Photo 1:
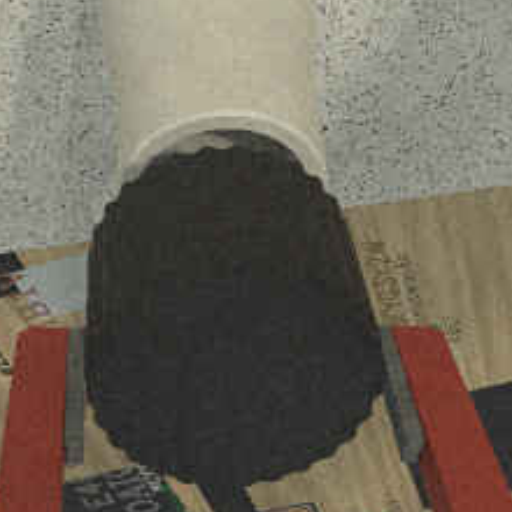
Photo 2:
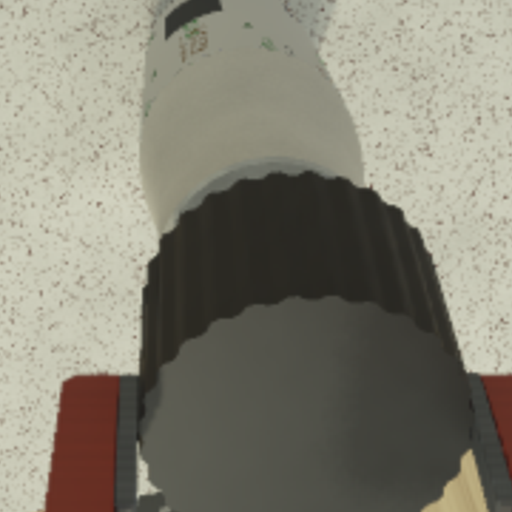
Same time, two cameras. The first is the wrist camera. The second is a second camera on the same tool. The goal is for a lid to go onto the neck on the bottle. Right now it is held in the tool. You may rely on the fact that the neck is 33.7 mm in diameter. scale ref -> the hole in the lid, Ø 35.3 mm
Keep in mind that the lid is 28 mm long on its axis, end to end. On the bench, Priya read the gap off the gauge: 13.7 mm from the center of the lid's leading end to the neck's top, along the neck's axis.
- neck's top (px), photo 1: (222, 197)
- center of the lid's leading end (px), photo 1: (219, 262)
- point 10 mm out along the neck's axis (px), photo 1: (225, 241)
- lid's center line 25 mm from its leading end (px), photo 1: (232, 367)
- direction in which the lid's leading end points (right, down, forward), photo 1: [0.00, -0.64, 0.77]
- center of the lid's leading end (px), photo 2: (290, 301)
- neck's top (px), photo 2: (273, 269)
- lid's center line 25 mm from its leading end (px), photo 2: (305, 419)
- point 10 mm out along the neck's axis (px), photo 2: (279, 296)
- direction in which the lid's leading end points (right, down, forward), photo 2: [0.00, -0.64, 0.77]
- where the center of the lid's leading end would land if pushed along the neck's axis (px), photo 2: (281, 264)
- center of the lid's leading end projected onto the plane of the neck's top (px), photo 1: (214, 201)
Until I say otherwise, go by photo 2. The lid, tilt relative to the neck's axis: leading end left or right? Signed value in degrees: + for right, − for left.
3
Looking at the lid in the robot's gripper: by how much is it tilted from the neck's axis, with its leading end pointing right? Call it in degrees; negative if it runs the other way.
3
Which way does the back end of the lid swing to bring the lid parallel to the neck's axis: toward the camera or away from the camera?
toward
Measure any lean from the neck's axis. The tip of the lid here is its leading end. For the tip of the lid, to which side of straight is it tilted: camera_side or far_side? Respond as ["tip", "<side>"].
["tip", "camera_side"]
